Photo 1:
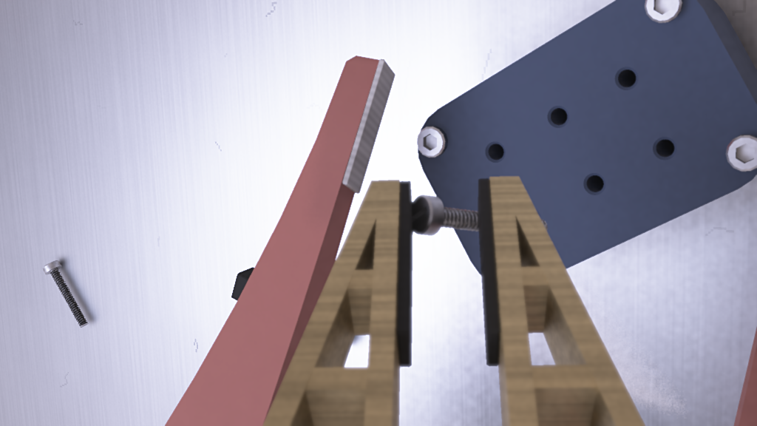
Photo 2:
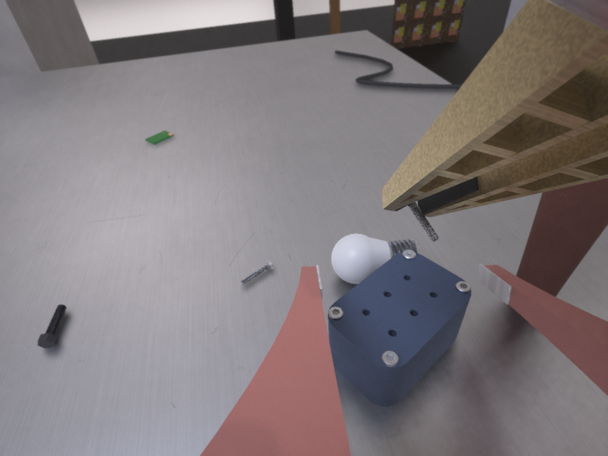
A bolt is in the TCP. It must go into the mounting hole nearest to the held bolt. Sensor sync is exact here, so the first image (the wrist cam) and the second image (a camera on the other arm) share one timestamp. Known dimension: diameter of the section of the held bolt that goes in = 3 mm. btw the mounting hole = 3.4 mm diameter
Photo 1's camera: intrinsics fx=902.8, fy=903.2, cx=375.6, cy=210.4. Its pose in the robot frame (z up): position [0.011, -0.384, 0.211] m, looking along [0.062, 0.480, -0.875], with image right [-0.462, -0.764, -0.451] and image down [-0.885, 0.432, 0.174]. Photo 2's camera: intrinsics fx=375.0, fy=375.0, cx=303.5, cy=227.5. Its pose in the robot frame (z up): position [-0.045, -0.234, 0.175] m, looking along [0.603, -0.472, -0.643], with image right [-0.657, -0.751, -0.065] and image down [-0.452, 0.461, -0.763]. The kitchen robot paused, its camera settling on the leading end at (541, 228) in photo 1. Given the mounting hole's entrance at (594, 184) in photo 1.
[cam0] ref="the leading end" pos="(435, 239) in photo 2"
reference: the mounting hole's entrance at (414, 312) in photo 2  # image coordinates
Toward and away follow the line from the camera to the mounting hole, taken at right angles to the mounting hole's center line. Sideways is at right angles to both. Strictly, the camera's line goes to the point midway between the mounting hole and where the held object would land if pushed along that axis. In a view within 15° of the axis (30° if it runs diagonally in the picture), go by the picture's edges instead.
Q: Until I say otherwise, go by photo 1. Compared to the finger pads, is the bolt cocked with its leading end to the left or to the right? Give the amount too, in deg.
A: 52 deg right

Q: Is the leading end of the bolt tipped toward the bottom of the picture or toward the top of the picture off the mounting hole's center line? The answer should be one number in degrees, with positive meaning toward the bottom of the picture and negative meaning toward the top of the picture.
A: 12

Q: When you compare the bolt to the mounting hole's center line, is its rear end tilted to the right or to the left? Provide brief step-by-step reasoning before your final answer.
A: Leading end at (541, 228)
20 mm back along its center line: (437, 216)
If it were straight, that would be at (498, 257)
The difference has a component of 70.4 px to the left
At about 6.8 px/mm, that's 70.4 / 6.8 = 10.4 mm
Its rear end leans asin(10.4 / 20) = 31° that way, so its leading end points to the right
Final answer: Left

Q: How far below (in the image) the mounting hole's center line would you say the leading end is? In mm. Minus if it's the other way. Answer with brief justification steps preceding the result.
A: Leading end at (541, 228), mounting hole at (594, 184)
Gap along the axis ≈ 44.3 mm
Pushed straight in, it lands at (606, 185)
Its miss has a component of 0.9 px toward the bottom of the picture
Scale that way ≈ 5.0 px/mm
Offset = 0.9 / 5.0 = 0.2 mm
Final answer: 0.2
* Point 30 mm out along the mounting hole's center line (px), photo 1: (552, 210)
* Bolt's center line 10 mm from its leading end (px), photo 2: (423, 220)
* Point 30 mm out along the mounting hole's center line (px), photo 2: (423, 266)
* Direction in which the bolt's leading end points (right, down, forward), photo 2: [0.60, 0.68, 0.43]
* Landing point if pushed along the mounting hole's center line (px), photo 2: (419, 311)

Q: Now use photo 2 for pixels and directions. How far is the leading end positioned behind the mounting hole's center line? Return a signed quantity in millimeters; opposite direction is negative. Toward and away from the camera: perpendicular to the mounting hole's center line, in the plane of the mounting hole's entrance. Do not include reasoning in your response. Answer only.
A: 1.1
